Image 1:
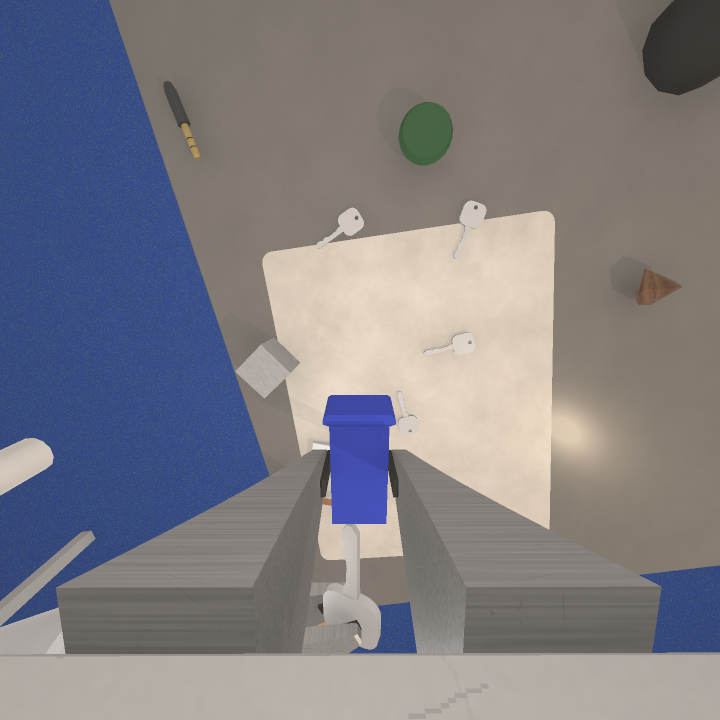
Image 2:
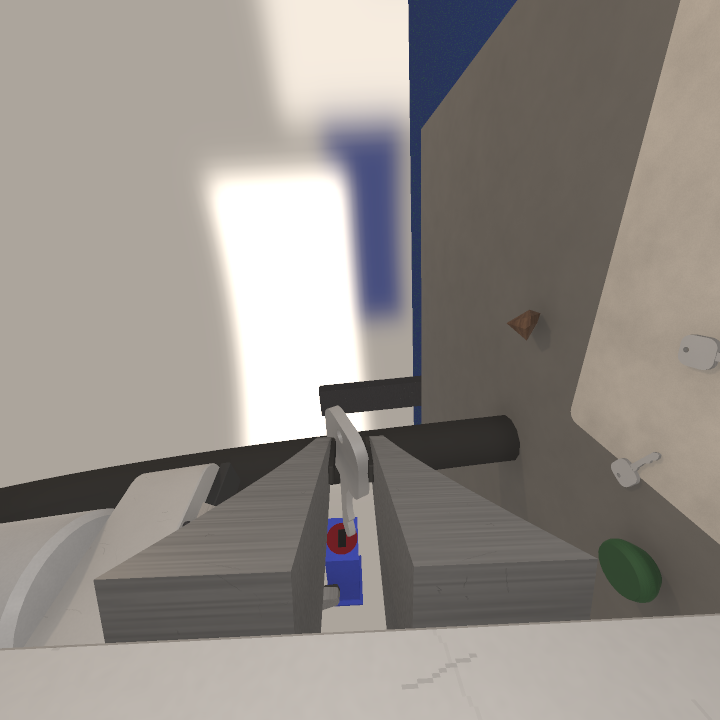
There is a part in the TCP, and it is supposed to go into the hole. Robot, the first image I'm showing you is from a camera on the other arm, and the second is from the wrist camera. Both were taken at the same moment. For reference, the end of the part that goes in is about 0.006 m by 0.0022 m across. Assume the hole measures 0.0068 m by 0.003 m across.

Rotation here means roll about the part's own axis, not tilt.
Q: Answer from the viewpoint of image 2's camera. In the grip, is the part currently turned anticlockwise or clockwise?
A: anticlockwise
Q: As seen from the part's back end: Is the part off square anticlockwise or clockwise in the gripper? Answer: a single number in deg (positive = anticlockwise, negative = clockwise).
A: 25
